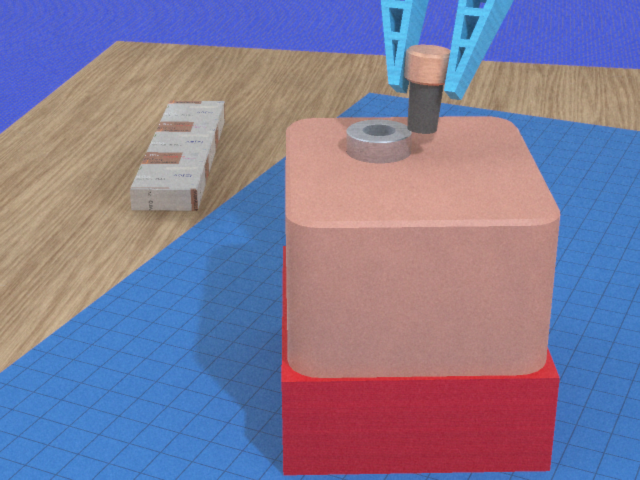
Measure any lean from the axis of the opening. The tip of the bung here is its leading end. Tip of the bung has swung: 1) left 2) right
1
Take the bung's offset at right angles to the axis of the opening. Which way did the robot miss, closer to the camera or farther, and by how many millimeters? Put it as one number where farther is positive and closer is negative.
-6.4 mm
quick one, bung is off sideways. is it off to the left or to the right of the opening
to the right
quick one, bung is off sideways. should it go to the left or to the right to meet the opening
to the left
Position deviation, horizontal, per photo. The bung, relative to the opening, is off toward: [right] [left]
Right
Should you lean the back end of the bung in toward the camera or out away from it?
toward
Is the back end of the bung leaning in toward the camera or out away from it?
away
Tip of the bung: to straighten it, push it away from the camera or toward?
Away
